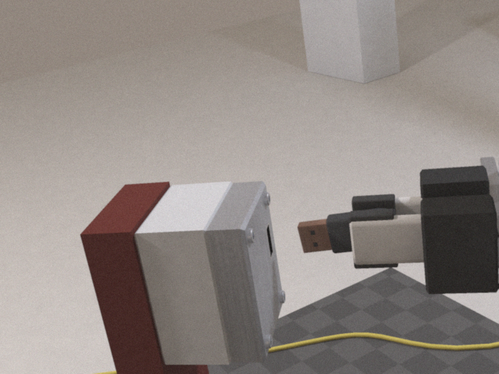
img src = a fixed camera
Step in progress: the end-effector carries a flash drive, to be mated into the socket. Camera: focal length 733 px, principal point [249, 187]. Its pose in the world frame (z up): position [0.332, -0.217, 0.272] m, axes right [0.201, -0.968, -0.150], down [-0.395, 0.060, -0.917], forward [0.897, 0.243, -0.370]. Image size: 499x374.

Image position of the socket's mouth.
[269, 240]
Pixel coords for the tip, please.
[301, 237]
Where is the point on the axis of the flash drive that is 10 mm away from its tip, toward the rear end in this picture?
[325, 234]
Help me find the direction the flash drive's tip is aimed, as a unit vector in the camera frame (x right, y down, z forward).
[-0.94, 0.14, 0.31]
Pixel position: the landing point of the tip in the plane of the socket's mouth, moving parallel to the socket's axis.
[273, 238]
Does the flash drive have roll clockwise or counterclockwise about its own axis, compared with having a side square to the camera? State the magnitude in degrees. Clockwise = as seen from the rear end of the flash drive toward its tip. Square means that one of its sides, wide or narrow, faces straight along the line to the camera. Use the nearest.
26° counterclockwise
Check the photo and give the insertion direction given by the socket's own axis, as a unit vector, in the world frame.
[0.00, 1.00, 0.00]
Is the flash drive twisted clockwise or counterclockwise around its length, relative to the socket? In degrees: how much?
0°
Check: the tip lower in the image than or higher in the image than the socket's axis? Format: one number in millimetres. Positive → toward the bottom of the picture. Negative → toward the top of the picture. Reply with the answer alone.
-0.6
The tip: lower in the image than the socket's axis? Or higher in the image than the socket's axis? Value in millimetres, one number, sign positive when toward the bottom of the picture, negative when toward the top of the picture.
-0.6
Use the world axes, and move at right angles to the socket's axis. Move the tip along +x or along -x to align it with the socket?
-x
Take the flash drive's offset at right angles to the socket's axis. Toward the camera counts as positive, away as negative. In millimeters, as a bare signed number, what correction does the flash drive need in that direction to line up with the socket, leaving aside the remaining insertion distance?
6.4
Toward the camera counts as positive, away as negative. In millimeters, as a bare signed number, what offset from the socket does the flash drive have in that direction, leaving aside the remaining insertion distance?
-6.4
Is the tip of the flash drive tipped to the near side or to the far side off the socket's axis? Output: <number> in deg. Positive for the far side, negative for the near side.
+4
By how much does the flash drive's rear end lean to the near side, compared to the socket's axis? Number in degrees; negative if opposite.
+4
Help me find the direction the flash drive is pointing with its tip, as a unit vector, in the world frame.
[0.03, 0.99, -0.10]
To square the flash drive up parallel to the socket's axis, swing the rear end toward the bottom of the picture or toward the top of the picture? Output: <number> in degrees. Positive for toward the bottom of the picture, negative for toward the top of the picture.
+4
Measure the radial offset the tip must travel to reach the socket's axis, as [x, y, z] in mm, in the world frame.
[-6.0, 0.0, 2.3]
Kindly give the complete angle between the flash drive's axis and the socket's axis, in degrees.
6
